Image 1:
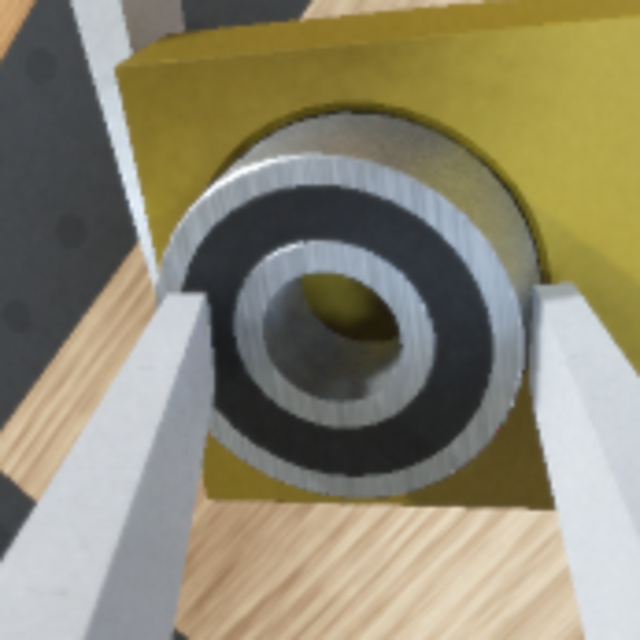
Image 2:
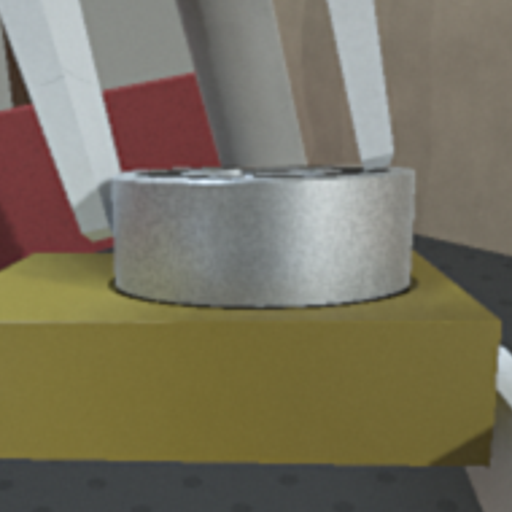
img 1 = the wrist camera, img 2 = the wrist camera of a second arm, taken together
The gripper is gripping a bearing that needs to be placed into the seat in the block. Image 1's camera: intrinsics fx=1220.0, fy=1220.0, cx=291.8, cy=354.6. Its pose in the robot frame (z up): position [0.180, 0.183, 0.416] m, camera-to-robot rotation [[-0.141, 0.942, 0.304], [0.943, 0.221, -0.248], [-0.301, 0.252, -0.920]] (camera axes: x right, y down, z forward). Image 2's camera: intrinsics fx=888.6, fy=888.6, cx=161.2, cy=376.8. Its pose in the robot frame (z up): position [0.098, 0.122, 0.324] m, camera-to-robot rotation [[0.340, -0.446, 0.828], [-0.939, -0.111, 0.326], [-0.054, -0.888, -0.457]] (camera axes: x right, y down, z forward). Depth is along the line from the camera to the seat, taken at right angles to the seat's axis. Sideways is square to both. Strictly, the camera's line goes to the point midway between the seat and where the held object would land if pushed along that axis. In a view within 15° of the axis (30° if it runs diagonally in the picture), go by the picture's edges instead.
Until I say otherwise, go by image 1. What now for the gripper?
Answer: It's lined up and straight, so slide it straight in.
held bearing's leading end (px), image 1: [363, 283]
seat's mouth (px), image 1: [363, 283]
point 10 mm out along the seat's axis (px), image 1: [343, 318]
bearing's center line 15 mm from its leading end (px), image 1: [331, 338]
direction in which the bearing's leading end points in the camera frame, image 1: [0.28, -0.45, 0.85]
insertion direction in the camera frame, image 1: [0.28, -0.45, 0.85]
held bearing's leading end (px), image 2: [260, 279]
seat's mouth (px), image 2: [260, 280]
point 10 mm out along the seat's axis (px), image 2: [260, 210]
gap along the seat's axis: 0.2 mm
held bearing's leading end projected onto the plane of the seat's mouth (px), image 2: [260, 280]
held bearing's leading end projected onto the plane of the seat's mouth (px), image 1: [364, 283]
